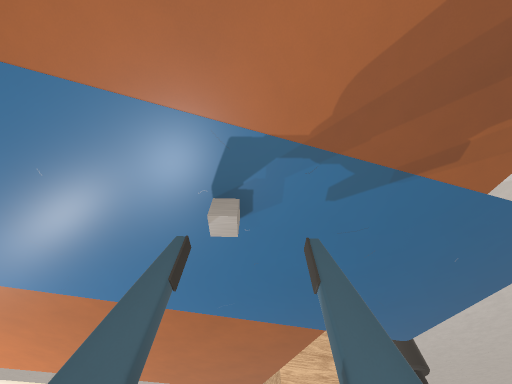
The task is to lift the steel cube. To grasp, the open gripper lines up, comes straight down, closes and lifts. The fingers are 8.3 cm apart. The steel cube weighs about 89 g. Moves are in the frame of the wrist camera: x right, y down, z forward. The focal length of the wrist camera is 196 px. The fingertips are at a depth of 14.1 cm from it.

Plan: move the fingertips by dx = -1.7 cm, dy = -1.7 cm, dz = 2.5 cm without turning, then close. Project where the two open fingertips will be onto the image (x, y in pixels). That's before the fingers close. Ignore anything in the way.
[179, 214] and [276, 215]

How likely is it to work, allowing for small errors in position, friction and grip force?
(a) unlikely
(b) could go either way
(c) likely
c

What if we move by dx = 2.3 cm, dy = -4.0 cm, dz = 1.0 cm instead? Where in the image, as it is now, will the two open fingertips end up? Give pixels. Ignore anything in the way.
[224, 186] and [331, 188]

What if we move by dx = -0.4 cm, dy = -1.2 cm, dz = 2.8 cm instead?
[196, 219] and [292, 221]

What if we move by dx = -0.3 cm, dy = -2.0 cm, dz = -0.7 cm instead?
[182, 215] and [303, 217]

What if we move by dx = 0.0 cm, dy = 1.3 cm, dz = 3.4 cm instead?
[202, 246] and [295, 248]

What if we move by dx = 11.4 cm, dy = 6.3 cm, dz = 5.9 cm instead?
[320, 288] and [401, 289]

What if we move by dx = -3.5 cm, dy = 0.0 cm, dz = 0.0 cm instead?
[141, 241] and [256, 243]
